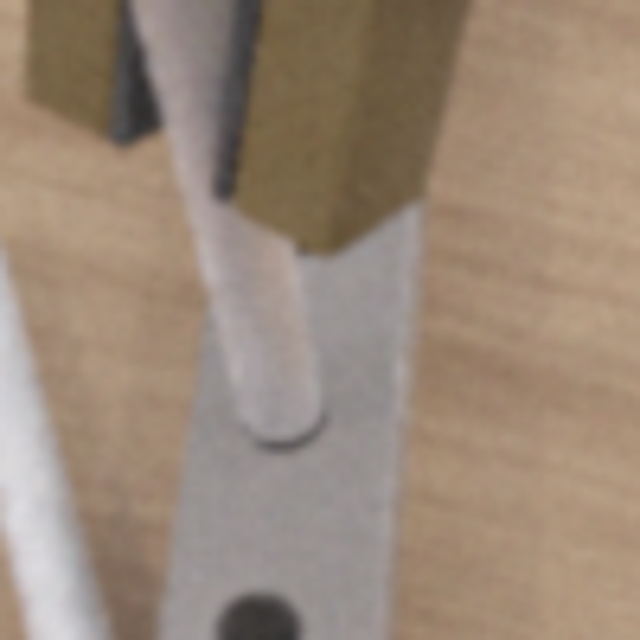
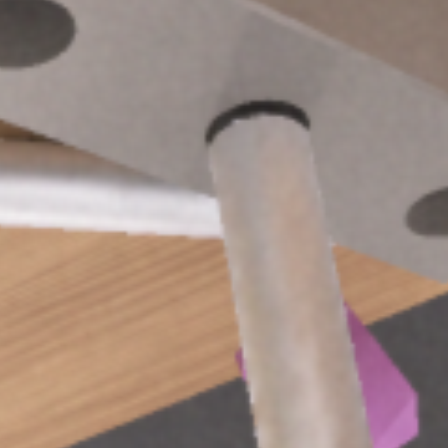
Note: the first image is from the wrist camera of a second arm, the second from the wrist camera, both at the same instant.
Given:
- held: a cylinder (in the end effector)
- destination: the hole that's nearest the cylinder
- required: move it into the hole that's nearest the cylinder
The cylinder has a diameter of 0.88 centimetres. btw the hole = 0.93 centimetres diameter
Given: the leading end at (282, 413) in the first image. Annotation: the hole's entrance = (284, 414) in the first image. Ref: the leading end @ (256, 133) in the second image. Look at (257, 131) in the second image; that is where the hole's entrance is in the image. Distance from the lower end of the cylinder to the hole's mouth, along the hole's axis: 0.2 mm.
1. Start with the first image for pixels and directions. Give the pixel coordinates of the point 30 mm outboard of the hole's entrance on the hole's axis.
(249, 254)

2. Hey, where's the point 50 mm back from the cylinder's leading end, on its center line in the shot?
(217, 113)

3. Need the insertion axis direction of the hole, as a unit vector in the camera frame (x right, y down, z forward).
[0.06, 0.45, 0.89]

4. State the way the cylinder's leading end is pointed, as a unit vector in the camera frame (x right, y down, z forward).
[0.06, 0.45, 0.89]

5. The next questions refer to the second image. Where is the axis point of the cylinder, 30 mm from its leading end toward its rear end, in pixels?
(314, 443)

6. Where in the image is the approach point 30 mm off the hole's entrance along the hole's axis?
(315, 441)

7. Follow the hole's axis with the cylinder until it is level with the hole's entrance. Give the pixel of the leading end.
(256, 132)

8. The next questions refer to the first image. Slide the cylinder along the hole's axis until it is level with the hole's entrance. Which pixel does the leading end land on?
(283, 414)

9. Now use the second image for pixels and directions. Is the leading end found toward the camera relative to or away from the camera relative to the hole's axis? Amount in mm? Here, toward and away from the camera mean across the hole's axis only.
0 mm

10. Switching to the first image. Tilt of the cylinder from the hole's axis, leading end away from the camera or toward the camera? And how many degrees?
0 degrees
